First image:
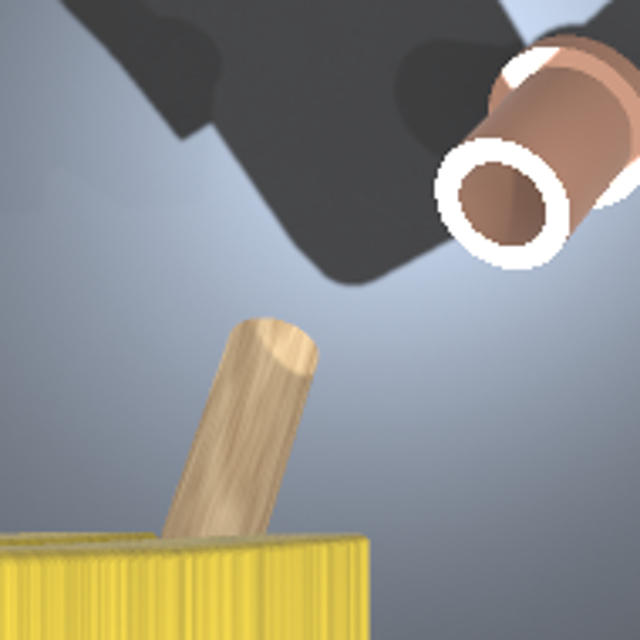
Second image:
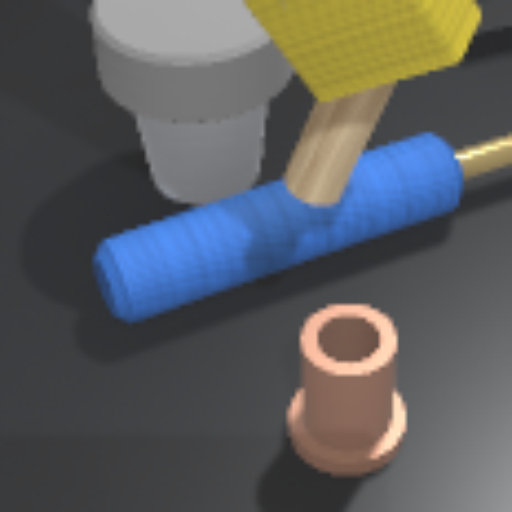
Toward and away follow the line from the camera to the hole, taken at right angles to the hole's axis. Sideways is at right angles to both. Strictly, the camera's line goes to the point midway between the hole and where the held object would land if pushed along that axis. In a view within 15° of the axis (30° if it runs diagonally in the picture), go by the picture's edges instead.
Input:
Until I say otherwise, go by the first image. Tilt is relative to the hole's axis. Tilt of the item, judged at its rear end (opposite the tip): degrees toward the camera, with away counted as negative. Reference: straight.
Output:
-4.7°
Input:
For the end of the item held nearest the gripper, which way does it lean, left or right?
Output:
right
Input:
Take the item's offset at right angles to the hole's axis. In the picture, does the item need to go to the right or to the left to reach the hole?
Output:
It needs to go to the right.
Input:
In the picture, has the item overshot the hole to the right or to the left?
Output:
It has overshot to the left.
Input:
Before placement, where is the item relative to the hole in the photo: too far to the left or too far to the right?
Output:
It's too far to the left.
